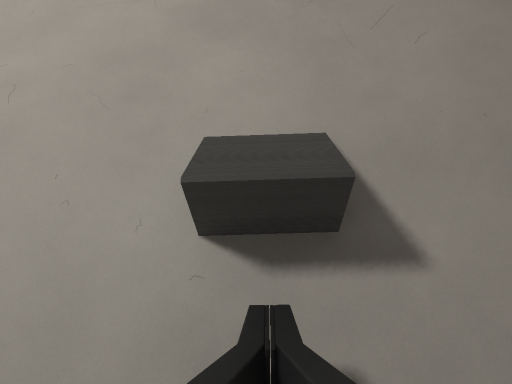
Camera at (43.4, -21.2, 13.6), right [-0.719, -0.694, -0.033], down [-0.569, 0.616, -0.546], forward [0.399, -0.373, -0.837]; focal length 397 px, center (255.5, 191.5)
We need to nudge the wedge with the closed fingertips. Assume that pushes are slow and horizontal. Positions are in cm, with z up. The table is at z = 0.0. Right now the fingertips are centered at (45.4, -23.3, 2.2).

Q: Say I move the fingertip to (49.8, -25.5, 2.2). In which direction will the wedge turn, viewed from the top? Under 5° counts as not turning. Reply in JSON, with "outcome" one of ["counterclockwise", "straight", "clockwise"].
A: {"outcome": "clockwise"}
